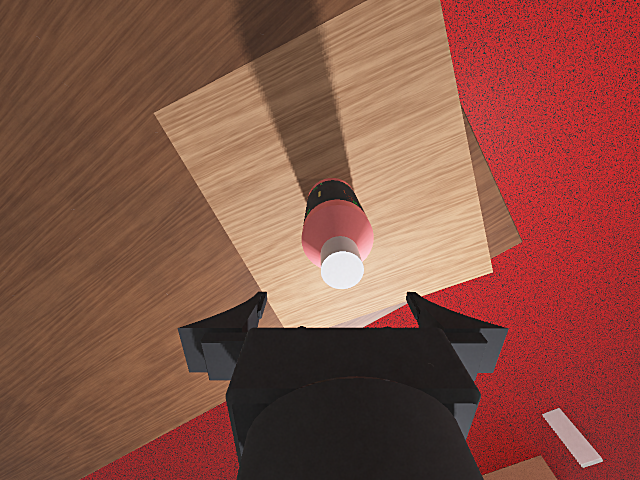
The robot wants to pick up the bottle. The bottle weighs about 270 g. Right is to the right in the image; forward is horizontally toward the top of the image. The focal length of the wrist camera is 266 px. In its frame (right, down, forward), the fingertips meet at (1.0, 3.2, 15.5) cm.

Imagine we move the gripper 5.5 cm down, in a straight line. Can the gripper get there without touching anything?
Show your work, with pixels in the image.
Path of the gripper's tip: (336, 295) to (332, 253)
Height above the table: 19.0 cm to 13.5 cm
Nothing is in the way.
Answer: Yes

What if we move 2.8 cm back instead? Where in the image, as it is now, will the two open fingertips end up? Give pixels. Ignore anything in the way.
(270, 332) and (400, 332)

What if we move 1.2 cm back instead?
(268, 311) and (403, 311)

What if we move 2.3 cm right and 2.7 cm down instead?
(308, 272) and (428, 272)

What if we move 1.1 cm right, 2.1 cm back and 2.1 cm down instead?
(290, 302) and (409, 302)

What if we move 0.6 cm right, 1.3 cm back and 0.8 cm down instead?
(280, 304) and (408, 304)

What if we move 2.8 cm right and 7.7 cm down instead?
(316, 241) and (411, 242)

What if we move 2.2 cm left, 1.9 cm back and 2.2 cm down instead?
(243, 299) and (361, 299)

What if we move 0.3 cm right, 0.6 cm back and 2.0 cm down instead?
(277, 285) and (400, 285)
